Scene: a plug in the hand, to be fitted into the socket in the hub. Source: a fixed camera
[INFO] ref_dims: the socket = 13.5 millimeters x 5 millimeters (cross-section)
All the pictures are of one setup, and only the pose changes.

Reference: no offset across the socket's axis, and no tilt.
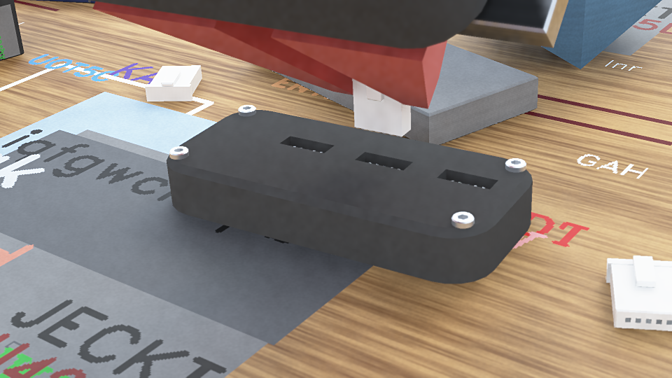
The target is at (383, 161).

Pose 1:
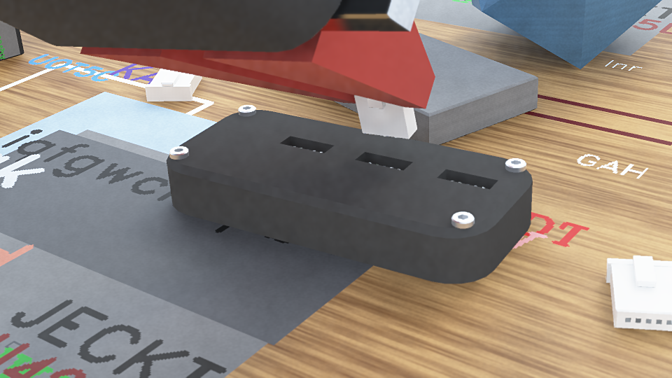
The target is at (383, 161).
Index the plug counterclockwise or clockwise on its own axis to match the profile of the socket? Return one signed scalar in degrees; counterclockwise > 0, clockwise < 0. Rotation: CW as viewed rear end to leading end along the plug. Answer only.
0
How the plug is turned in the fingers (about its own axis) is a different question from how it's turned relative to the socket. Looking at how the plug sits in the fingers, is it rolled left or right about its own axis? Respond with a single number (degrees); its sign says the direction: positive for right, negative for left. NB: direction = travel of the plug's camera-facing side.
11

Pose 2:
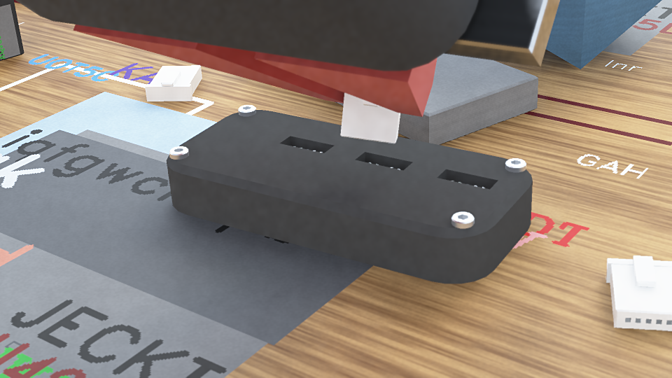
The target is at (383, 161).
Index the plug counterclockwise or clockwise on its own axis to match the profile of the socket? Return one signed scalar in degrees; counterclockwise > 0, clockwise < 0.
-21
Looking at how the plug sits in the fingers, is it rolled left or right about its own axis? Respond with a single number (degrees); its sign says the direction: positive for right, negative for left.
22

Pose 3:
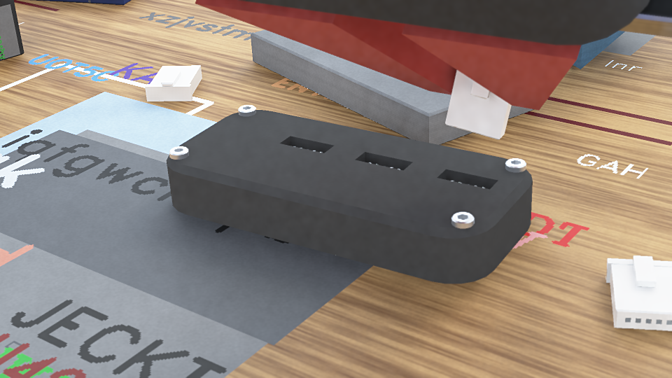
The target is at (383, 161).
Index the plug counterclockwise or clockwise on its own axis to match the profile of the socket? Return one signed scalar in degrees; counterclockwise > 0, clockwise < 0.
-8
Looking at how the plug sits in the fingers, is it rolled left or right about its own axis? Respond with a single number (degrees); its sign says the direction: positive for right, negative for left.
9

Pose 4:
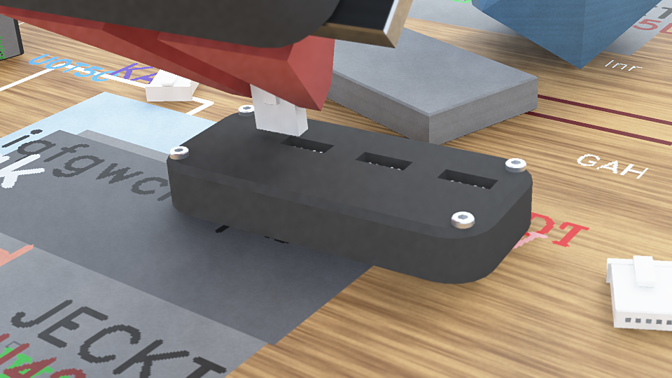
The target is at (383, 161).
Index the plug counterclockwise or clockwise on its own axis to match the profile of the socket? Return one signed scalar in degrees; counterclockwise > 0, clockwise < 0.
-1
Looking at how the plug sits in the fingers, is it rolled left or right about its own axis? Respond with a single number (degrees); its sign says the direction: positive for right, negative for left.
0

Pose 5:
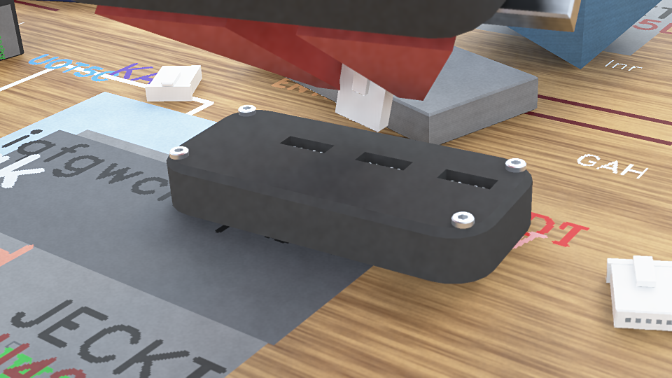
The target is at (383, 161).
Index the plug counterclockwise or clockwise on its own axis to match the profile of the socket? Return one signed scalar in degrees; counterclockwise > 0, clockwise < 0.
3
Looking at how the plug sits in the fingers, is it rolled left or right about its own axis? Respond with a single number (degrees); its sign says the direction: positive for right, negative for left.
-10
